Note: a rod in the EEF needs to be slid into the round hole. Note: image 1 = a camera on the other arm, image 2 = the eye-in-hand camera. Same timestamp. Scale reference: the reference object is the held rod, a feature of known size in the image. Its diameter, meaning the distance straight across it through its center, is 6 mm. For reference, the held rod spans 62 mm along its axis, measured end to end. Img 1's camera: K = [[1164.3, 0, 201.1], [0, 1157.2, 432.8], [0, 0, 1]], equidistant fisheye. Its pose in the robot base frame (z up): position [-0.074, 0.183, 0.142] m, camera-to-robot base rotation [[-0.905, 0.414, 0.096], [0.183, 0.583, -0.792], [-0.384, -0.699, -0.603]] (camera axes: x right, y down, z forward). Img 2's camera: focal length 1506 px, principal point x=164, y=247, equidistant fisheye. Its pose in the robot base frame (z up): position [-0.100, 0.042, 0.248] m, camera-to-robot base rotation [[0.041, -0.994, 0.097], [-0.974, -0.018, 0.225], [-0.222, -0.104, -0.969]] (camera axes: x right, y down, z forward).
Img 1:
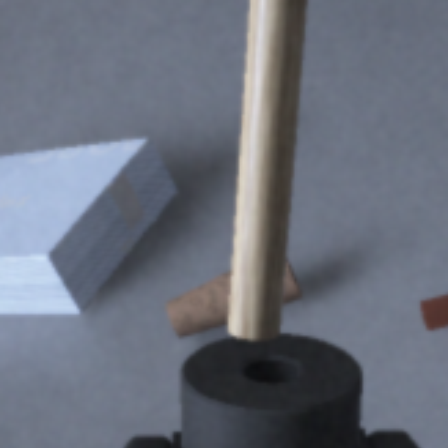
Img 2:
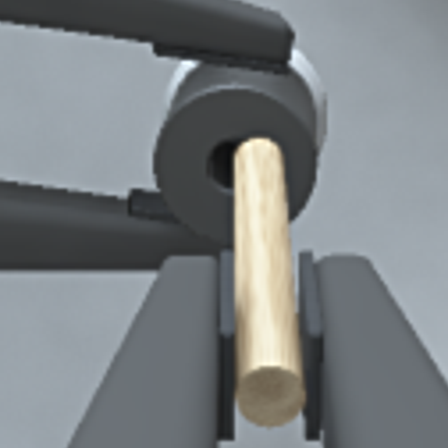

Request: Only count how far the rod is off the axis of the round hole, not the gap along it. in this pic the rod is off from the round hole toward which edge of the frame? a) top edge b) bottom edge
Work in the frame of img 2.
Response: a
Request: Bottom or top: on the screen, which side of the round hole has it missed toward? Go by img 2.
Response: top
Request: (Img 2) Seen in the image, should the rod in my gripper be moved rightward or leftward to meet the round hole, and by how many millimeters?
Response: Leftward, 3.1 mm
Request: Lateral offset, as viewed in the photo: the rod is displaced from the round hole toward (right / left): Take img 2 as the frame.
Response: Right
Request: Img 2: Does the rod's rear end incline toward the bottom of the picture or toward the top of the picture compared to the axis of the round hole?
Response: Down
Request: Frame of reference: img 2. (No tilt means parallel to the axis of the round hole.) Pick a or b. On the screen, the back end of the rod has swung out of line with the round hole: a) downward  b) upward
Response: a
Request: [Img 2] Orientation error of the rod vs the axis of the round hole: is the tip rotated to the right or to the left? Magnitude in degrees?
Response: Left, 3.1°
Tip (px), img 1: x=254, y=330
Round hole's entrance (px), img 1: x=271, y=368
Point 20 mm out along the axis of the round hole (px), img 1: x=272, y=200
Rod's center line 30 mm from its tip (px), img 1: x=273, y=69
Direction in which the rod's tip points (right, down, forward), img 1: [-0.06, 0.90, 0.43]
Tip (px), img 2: x=258, y=162
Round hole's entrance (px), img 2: x=234, y=166
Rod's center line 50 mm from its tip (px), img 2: x=267, y=337
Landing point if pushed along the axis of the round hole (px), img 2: x=259, y=155
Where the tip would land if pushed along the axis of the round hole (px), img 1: x=254, y=358
